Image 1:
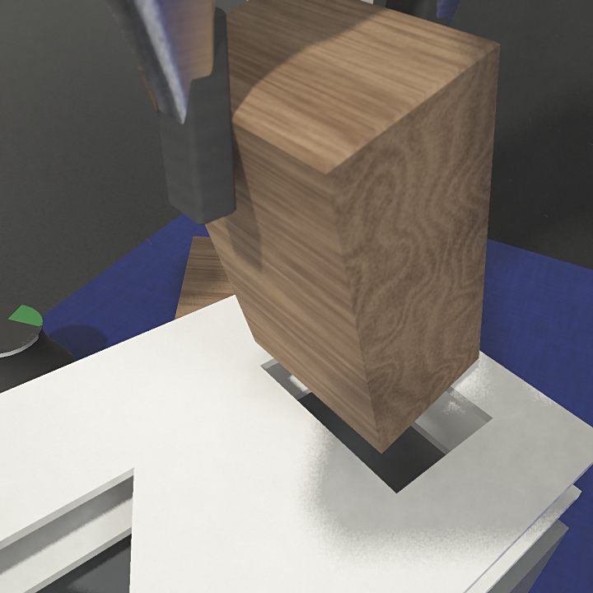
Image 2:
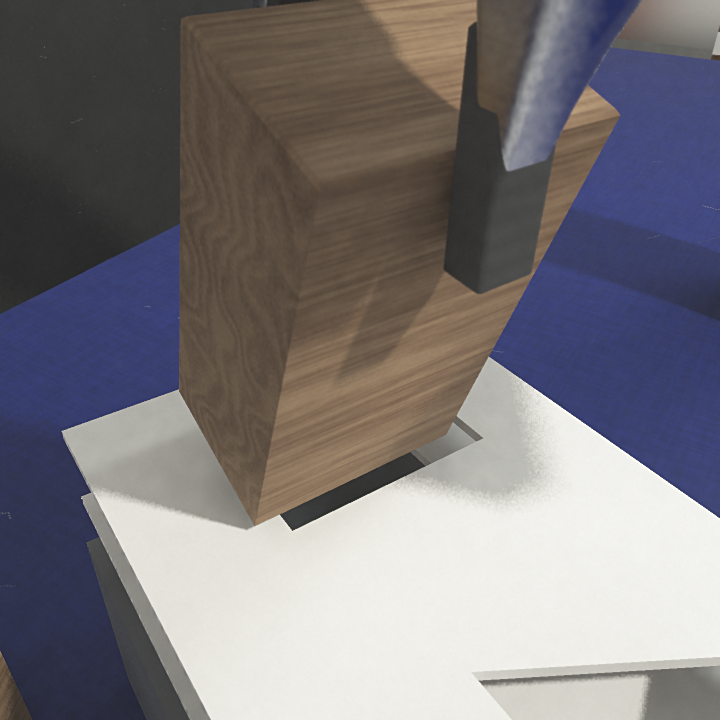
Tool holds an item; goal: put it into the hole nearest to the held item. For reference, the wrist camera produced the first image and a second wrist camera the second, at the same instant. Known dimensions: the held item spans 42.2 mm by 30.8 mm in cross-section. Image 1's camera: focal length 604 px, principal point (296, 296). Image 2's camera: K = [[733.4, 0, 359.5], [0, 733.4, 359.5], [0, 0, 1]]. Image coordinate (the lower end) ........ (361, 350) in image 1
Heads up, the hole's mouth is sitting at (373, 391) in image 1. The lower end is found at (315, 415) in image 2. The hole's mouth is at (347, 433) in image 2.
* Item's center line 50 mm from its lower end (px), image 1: (328, 186)
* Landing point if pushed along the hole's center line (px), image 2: (316, 442)
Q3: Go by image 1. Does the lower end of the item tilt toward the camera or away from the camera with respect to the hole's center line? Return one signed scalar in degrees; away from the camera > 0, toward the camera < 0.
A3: 16
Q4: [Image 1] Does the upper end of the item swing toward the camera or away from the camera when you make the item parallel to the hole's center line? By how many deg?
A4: Away, 16°
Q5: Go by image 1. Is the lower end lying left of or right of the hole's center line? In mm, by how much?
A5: Left, 4.6 mm
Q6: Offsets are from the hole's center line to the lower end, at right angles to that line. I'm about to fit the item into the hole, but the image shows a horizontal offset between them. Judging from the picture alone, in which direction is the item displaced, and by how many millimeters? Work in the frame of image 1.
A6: Left, 4.6 mm.
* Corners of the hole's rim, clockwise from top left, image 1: (259, 365), (356, 315), (493, 418), (396, 493)
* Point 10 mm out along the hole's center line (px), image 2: (347, 394)
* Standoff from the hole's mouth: 7.0 mm
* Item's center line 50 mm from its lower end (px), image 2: (367, 222)
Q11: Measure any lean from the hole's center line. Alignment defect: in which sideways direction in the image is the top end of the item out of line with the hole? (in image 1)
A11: Left
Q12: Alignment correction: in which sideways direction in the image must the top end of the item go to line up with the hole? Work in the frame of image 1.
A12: Right
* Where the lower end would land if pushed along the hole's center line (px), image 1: (357, 372)
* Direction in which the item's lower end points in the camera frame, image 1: [0.19, 0.62, 0.76]
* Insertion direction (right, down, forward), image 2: [0.00, 0.82, 0.57]
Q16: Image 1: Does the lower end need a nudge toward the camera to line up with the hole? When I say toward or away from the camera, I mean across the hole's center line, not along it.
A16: Yes
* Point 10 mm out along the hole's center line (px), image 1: (380, 359)
